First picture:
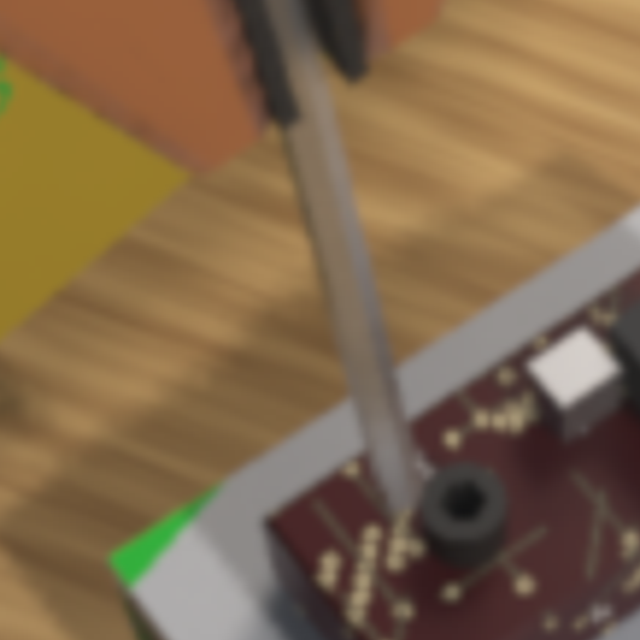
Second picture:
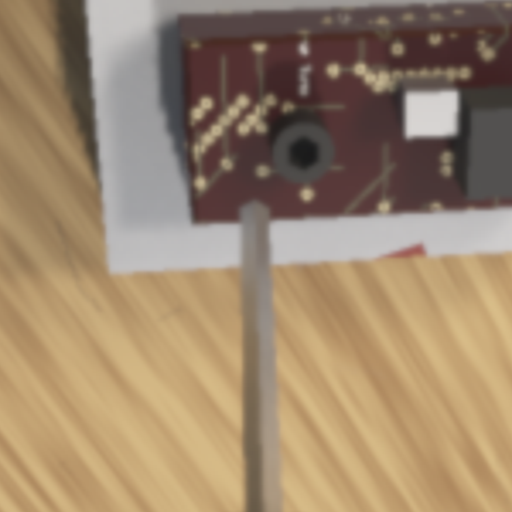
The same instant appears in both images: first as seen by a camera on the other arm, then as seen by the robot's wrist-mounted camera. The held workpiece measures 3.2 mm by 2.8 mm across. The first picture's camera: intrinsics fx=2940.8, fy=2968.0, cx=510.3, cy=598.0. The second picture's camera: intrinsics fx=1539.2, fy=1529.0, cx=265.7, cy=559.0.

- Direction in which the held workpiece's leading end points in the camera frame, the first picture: [0.07, 0.35, 0.93]
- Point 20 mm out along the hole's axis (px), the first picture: [449, 364]
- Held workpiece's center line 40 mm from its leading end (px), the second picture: [261, 433]
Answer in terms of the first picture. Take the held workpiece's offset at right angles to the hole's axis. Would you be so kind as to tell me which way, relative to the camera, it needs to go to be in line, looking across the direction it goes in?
Away from the camera
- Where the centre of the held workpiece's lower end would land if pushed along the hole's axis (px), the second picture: [244, 174]
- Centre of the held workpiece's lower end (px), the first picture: [401, 493]
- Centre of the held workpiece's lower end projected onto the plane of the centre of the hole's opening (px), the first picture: [411, 565]
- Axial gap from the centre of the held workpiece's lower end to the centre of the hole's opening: 11 mm
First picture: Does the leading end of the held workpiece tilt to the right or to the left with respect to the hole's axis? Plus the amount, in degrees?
Right, 2 degrees
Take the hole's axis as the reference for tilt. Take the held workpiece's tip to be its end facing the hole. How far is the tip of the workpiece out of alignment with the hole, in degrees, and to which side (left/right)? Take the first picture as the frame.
2 degrees, right
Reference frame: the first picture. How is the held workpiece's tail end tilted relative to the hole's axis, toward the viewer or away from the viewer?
Toward
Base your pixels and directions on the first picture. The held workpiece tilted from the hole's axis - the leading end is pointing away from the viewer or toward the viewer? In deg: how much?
Away, 4 degrees
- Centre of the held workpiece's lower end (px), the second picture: [254, 214]
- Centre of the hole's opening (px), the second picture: [303, 153]
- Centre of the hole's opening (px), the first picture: [463, 501]
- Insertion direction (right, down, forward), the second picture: [-0.09, -0.56, 0.82]
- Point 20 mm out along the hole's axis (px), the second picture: [328, 227]
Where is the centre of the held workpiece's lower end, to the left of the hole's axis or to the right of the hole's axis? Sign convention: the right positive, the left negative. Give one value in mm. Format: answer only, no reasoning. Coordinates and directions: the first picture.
-4
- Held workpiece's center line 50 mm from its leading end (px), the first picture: [307, 129]
